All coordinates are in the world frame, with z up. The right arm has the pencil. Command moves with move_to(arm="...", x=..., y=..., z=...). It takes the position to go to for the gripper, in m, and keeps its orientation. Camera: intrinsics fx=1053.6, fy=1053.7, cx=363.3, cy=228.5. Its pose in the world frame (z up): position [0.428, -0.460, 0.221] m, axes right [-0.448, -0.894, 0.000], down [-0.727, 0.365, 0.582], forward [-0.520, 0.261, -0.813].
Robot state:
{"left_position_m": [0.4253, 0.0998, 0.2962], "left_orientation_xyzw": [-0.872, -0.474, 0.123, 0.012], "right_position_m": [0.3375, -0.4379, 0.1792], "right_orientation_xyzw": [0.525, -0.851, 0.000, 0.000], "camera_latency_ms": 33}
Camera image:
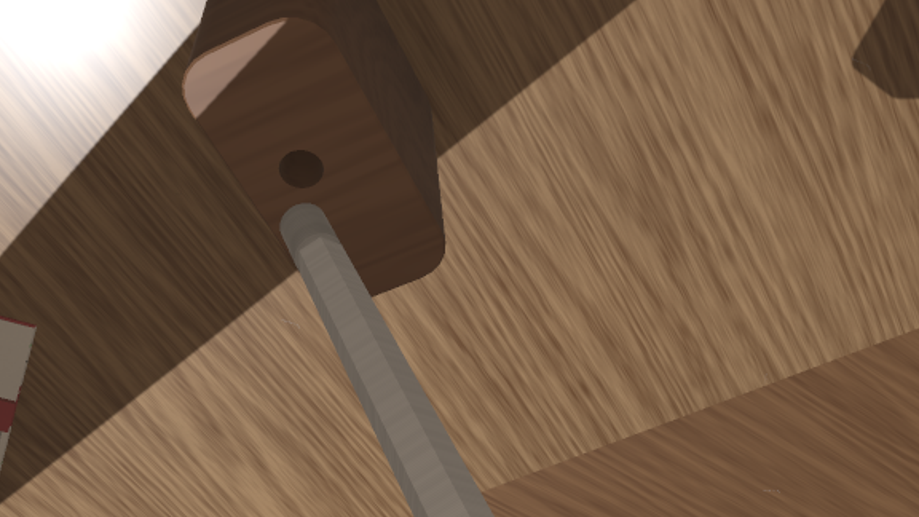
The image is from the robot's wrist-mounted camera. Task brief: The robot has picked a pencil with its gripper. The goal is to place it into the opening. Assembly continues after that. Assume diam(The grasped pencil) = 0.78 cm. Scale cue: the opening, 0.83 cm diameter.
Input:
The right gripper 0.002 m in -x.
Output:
move_to(arm="right", x=0.3355, y=-0.4379, z=0.1792)
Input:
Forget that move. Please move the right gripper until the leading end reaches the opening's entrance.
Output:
move_to(arm="right", x=0.3347, y=-0.4351, z=0.1571)
